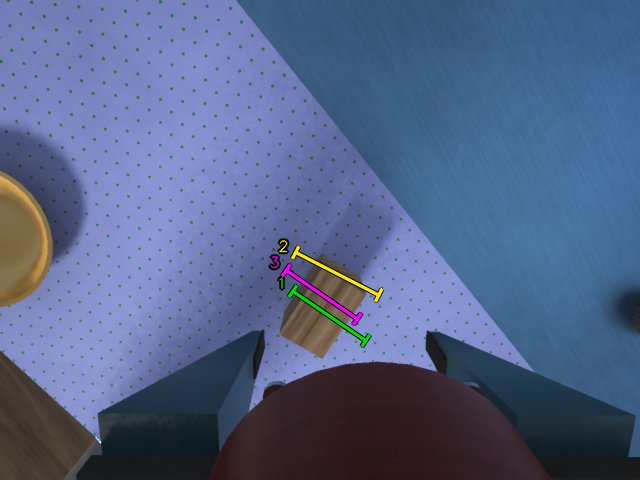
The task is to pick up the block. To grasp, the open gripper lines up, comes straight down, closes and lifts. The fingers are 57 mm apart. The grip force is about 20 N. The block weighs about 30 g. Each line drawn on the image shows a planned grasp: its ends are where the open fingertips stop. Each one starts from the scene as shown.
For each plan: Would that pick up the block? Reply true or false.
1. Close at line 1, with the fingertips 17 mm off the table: true
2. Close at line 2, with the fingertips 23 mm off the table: true
